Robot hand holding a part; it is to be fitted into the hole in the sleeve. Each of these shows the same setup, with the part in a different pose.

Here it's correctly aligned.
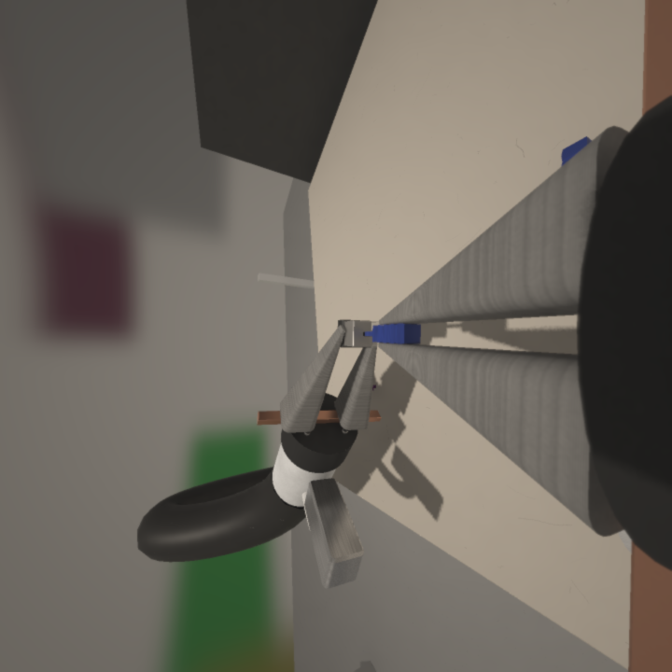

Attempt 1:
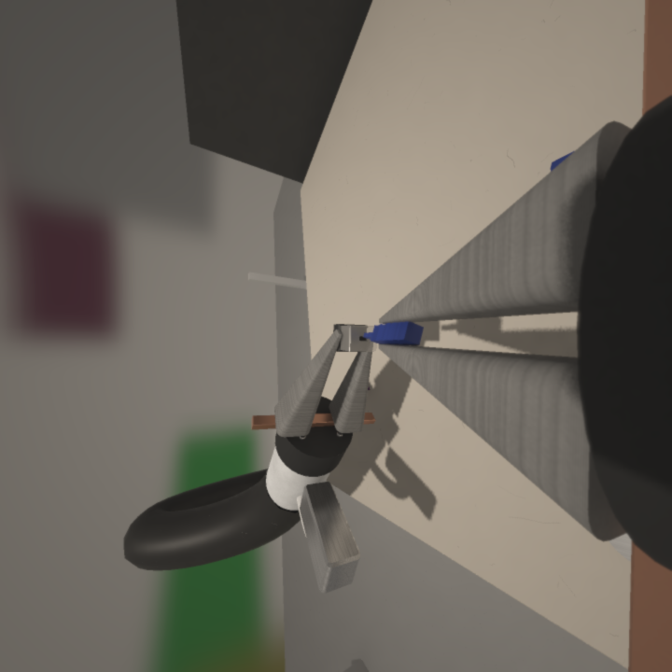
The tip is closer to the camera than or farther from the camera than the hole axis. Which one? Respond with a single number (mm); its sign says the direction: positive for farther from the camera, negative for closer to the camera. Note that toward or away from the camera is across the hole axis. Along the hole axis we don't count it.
0.7
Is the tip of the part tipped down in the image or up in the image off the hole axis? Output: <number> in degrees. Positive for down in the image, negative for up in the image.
3
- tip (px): (367, 336)
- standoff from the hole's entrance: 3.9 mm

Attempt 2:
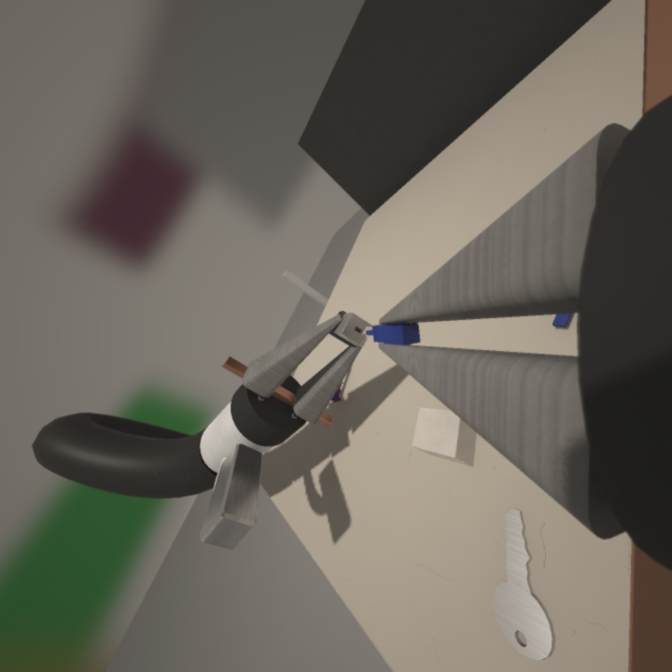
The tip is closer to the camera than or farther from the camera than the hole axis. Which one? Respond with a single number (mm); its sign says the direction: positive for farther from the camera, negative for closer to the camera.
1.0
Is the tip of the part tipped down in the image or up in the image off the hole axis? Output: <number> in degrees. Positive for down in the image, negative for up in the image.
0
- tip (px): (369, 332)
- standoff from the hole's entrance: 15.3 mm

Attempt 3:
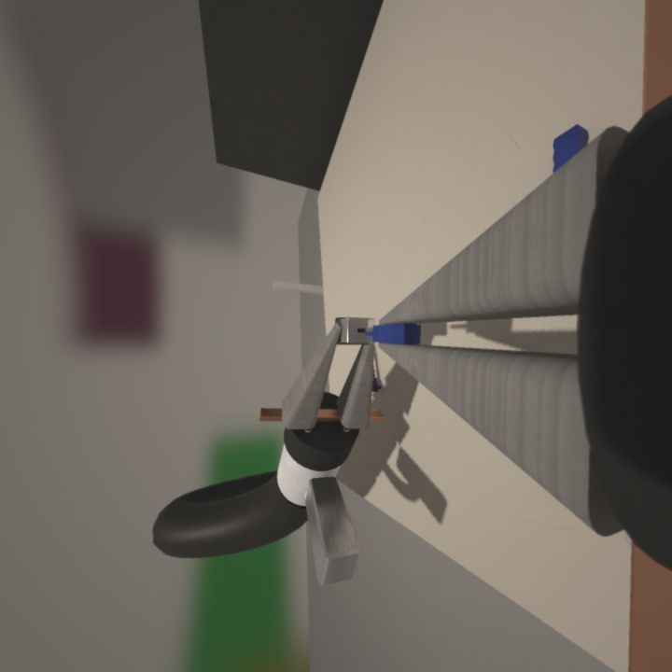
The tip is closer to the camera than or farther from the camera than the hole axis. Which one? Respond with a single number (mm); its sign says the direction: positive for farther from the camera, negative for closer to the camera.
2.5
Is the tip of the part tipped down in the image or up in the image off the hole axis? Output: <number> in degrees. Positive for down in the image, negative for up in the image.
-2
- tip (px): (368, 333)
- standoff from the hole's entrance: 5.0 mm

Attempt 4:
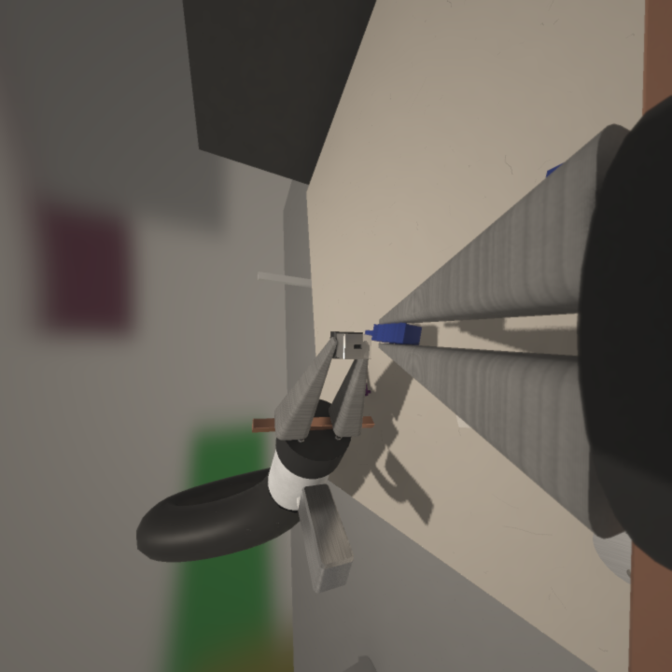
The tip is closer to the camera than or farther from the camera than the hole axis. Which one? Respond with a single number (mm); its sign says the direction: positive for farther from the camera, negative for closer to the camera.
3.4
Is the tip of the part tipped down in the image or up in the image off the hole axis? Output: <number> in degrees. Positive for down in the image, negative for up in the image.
-1
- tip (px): (368, 333)
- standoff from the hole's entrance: 7.3 mm

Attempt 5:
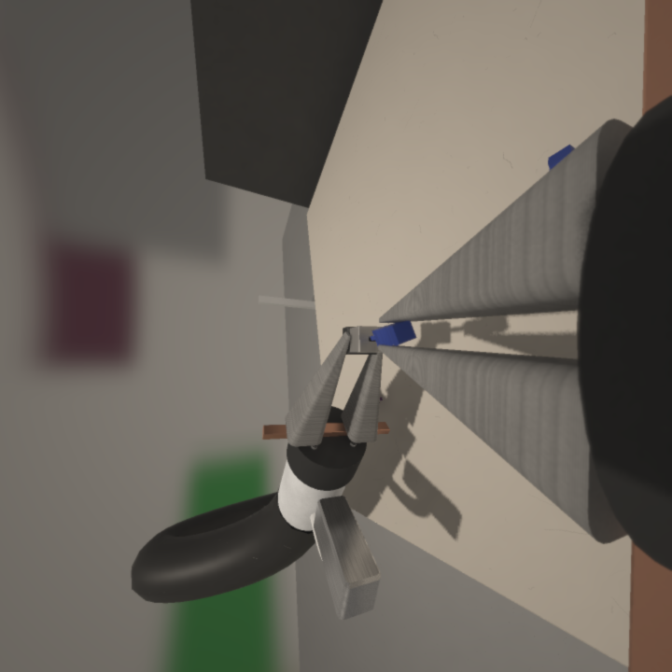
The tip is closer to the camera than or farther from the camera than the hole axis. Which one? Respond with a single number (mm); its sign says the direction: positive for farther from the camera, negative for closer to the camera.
0.6
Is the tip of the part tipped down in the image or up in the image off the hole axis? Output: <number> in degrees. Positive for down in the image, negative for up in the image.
0
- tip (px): (374, 336)
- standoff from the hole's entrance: 1.8 mm

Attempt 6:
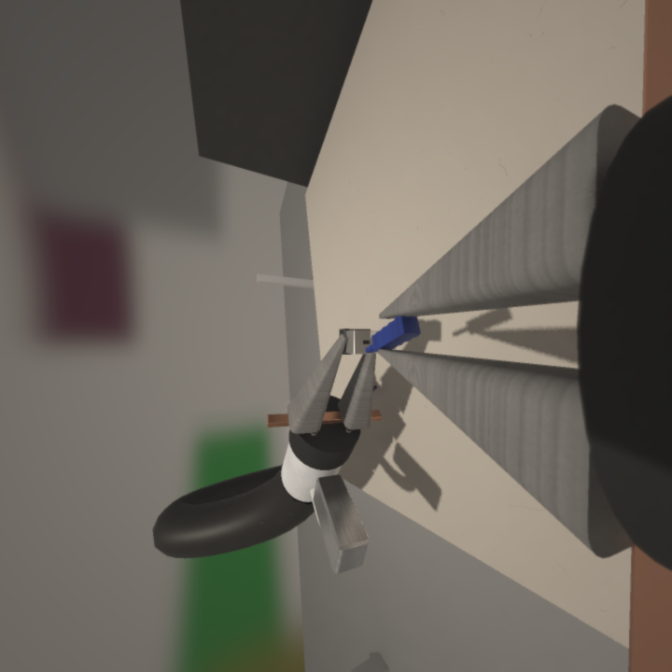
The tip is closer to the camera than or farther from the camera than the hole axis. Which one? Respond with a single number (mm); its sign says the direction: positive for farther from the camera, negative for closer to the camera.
-5.4
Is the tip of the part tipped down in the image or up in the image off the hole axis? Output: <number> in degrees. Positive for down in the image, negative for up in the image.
20
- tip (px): (369, 350)
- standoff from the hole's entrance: 15.7 mm

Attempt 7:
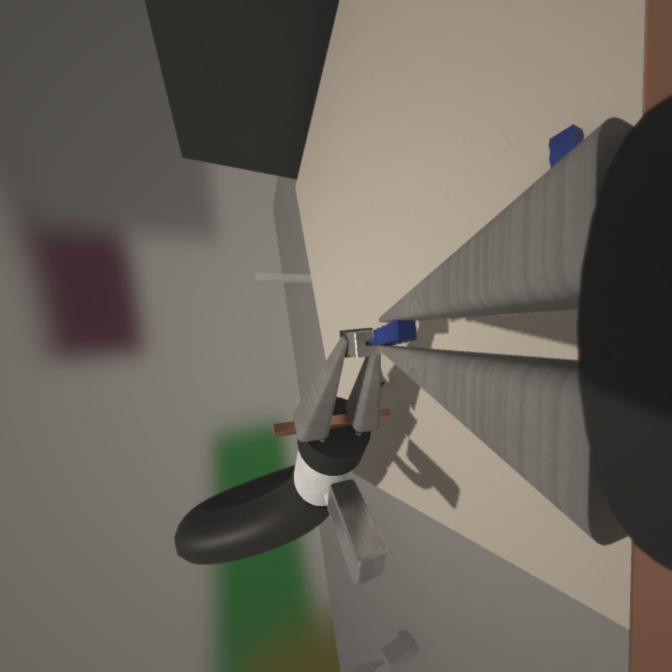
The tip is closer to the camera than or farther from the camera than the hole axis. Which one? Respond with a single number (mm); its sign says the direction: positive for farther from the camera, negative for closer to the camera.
-0.2
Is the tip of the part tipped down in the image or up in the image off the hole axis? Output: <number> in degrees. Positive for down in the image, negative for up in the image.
8
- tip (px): (372, 341)
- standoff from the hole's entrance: 4.8 mm
